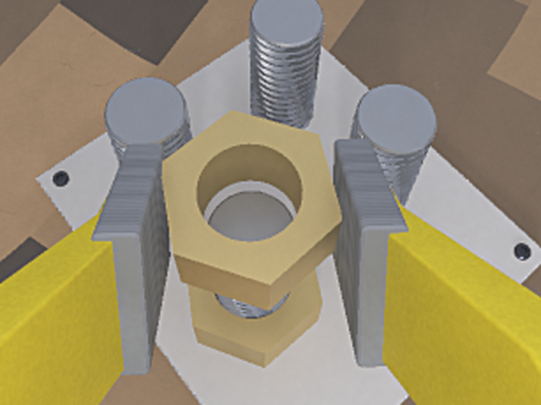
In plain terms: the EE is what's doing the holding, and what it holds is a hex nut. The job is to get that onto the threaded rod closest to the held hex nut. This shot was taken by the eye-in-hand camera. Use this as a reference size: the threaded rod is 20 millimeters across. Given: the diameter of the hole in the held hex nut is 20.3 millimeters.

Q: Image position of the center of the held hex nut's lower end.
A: (250, 224)

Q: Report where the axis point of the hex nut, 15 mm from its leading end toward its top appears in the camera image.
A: (249, 195)

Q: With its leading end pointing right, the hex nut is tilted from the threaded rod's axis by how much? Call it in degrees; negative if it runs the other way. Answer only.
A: 0

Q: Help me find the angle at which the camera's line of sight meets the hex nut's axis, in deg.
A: 22°

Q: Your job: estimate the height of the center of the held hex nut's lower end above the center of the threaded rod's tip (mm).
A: 1.8 mm

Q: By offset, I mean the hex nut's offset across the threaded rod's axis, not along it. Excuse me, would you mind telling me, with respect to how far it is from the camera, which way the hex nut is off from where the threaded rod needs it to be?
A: Too far from the camera

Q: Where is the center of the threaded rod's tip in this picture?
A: (251, 231)

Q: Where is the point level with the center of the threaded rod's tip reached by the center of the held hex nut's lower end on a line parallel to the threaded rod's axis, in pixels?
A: (250, 227)
